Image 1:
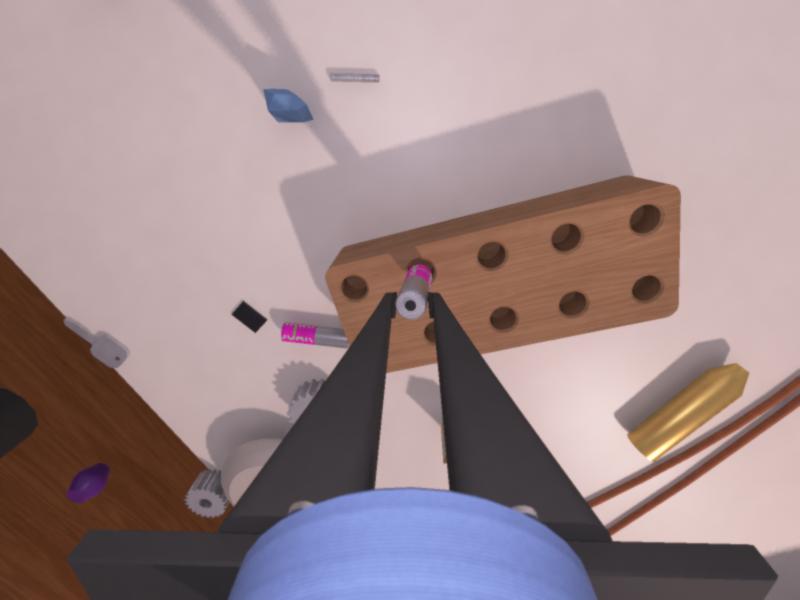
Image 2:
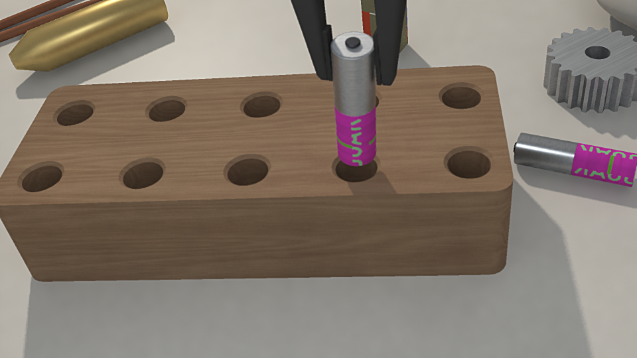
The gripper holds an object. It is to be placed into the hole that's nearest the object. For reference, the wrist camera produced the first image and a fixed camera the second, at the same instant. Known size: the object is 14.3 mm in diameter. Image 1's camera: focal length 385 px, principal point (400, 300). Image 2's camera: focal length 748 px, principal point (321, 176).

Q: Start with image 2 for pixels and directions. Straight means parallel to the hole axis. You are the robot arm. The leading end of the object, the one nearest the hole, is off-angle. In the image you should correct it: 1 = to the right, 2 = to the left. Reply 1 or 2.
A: 1

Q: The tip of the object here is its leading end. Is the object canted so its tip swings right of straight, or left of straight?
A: Left

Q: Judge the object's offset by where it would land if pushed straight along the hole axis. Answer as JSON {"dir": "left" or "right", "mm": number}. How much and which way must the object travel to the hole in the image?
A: {"dir": "left", "mm": 0.8}

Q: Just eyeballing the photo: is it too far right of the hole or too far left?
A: It's too far right.

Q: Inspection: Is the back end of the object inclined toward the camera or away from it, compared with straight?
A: The back end is inclined 6.6° toward the camera.

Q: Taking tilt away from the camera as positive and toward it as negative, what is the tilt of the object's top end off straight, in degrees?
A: -6.6°

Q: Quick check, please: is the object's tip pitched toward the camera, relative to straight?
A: No
